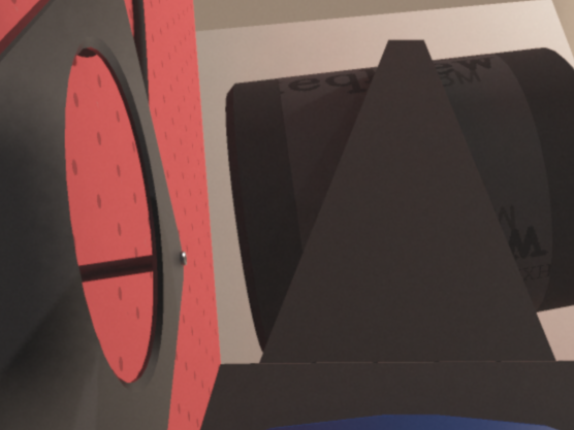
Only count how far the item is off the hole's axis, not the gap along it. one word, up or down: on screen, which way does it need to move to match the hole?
up
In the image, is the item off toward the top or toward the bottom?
Bottom
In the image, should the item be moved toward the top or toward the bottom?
Top
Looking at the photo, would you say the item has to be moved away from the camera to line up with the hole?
No
